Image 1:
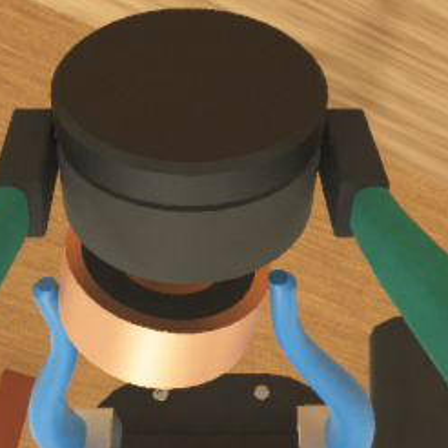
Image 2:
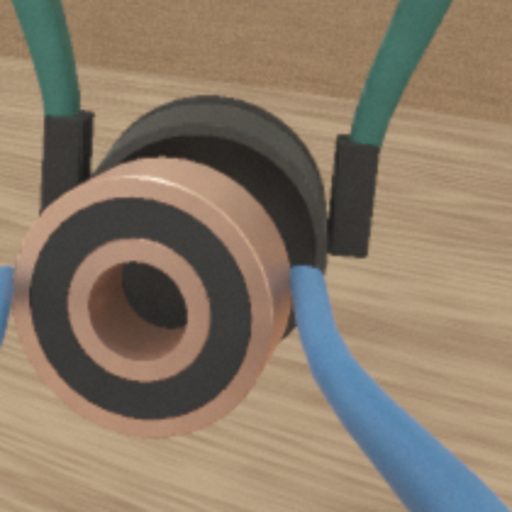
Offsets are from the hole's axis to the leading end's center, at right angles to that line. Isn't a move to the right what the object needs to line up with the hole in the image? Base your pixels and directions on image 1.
Yes
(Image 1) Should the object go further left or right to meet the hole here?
right
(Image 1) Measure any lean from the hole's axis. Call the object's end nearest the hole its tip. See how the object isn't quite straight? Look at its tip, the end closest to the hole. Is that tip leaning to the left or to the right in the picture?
Right
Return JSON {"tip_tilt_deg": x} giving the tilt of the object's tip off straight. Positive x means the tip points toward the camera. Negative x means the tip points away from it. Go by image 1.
{"tip_tilt_deg": -4}
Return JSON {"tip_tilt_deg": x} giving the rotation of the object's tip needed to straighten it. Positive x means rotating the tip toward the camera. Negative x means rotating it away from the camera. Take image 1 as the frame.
{"tip_tilt_deg": 4}
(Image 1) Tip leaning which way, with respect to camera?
Away from the camera.
